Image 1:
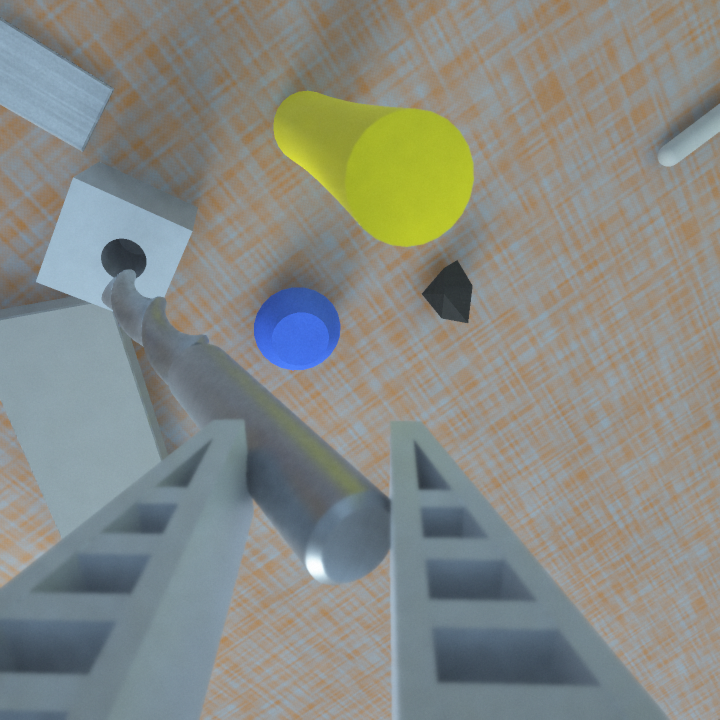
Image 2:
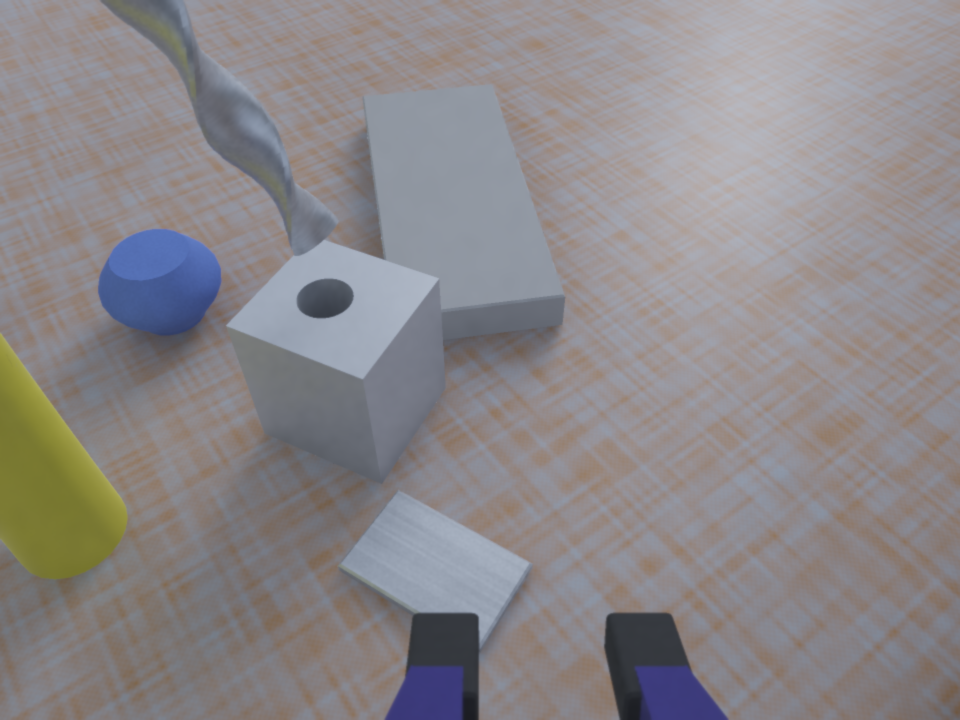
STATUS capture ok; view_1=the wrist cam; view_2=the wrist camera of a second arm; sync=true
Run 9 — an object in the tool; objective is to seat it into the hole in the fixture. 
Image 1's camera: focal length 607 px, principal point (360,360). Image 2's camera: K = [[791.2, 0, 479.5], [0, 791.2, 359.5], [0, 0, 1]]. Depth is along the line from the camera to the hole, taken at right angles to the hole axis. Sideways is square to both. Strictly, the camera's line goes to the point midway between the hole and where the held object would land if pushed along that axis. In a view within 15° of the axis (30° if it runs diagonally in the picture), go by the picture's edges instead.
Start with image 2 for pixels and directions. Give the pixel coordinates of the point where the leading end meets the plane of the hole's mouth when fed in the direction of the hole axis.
(326,285)
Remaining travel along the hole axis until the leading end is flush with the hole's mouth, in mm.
14.7 mm
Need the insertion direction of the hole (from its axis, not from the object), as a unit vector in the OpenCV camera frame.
[0.01, 0.66, 0.75]
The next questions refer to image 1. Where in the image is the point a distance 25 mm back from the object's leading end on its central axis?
(140,309)
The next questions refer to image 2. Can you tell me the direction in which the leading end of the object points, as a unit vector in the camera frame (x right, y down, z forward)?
[0.35, 0.59, 0.73]
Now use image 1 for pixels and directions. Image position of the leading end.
(118,287)
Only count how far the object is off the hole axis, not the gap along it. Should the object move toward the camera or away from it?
toward
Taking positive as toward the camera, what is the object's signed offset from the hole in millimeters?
-3.3 mm
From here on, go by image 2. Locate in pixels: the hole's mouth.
(325,298)
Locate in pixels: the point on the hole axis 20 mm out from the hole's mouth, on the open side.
(310,229)
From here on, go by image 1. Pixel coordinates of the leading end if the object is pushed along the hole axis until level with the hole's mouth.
(126,272)
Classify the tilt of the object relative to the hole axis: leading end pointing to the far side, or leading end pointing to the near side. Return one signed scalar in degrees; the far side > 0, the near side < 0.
13.1
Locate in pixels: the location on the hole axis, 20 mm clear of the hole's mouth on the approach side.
(113,278)
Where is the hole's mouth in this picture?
(123,259)
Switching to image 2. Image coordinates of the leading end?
(316,236)
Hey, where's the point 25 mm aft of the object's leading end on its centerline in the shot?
(252,147)
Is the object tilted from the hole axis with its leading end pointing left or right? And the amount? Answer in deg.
20.1° right
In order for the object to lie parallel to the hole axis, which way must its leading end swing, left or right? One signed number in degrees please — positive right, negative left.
-20.1
